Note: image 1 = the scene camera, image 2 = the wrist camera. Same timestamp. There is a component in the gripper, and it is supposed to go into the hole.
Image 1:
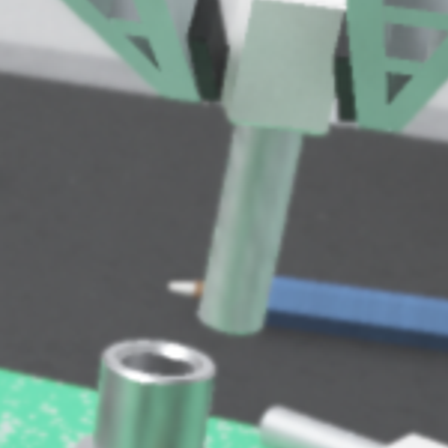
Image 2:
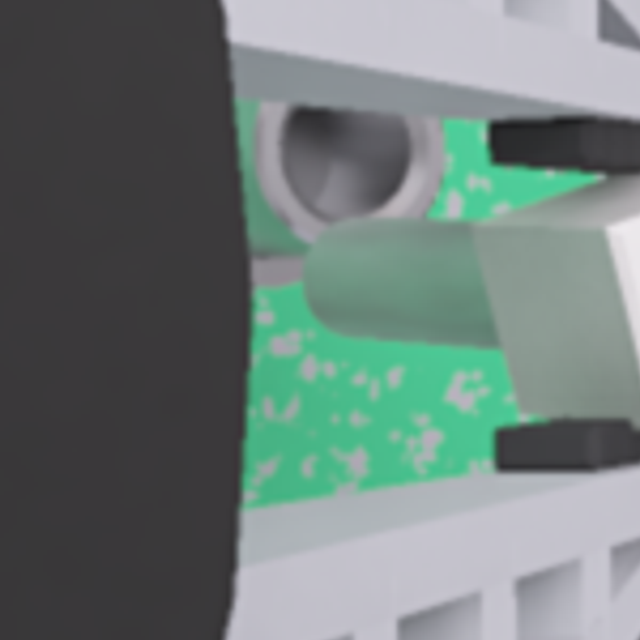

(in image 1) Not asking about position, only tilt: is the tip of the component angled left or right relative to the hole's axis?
left
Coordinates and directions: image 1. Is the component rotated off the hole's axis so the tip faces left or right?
left
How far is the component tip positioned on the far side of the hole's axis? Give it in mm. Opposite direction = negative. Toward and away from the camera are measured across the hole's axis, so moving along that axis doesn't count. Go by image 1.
-5.8
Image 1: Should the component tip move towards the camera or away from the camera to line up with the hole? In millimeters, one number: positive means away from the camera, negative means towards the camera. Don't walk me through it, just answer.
5.8
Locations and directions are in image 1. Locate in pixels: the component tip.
(229, 323)
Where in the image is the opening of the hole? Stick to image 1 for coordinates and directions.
(159, 359)
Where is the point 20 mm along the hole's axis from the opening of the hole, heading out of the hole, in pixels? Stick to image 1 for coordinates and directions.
(180, 201)
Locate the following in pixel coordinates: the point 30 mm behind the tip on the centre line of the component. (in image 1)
(281, 69)
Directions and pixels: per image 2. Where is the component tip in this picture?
(354, 277)
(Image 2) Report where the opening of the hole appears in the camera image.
(355, 148)
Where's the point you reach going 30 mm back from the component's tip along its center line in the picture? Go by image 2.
(626, 291)
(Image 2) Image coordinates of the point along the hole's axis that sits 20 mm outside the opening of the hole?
(518, 129)
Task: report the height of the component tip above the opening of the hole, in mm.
7.8 mm
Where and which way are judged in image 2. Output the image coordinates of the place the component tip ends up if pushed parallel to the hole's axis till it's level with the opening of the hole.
(294, 280)
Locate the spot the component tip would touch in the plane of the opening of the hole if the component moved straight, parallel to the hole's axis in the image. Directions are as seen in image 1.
(220, 384)
